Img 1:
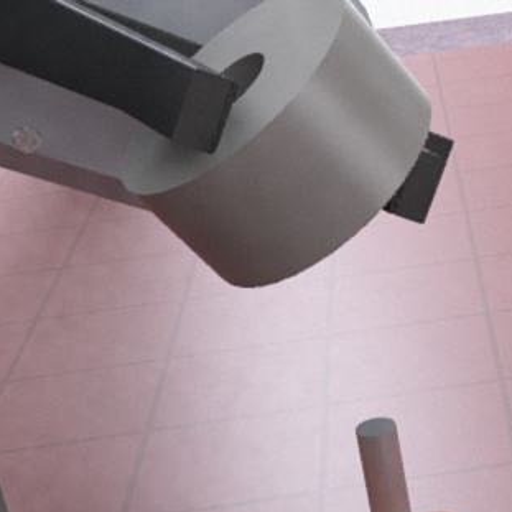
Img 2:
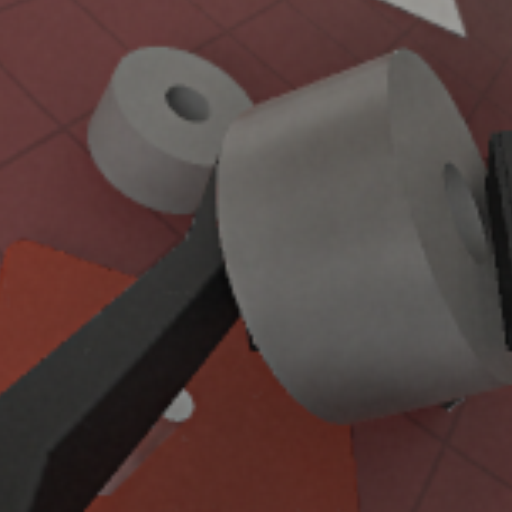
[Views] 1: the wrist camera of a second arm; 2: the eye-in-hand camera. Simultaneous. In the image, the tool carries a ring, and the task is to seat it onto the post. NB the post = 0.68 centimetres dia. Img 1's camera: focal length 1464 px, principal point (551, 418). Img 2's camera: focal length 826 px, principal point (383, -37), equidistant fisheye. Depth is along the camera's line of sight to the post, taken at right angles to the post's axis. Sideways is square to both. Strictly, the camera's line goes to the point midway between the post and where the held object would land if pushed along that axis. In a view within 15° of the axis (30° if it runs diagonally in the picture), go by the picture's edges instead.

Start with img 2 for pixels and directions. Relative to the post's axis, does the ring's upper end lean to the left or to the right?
right
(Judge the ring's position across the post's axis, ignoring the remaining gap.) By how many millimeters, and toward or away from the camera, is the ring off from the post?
1.0 mm away from the camera.
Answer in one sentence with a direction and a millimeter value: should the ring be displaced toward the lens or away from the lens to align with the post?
It should be displaced 1.0 mm toward the lens.
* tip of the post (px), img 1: (375, 426)
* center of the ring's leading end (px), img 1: (321, 182)
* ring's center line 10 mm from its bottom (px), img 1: (278, 136)
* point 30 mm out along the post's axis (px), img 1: (345, 256)
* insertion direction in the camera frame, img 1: [0.10, 0.89, 0.45]
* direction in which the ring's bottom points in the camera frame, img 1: [0.55, 0.59, 0.60]
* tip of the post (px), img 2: (173, 401)
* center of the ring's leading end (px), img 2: (311, 262)
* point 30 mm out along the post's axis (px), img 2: (255, 309)
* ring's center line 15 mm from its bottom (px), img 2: (422, 228)
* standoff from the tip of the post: 42.4 mm
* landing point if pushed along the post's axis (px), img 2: (183, 404)
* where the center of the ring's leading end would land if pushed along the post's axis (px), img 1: (367, 430)
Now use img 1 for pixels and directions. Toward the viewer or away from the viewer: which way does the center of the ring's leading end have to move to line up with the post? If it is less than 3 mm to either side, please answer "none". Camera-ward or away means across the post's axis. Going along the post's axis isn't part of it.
none
